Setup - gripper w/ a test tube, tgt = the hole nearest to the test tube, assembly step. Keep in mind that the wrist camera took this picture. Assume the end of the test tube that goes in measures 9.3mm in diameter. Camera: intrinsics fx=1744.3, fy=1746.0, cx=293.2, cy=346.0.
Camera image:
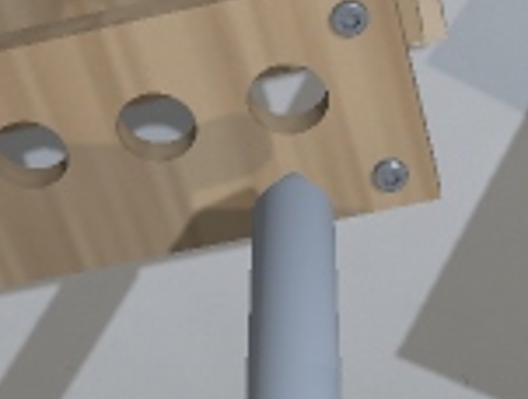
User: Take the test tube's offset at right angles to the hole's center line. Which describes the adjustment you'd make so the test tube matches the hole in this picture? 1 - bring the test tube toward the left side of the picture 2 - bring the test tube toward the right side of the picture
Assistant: 1

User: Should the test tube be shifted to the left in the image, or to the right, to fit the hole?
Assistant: It should be shifted to the left.

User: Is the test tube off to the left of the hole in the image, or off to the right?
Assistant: It's off to the right.

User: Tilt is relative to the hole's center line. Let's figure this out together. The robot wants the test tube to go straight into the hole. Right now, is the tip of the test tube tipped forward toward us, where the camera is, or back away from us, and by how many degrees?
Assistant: Back away from us, 6 degrees.

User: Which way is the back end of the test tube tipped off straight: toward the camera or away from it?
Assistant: The back end is tipped toward the camera.

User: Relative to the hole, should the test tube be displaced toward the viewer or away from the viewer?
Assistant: Toward the viewer

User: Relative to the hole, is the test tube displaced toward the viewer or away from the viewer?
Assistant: Away from the viewer
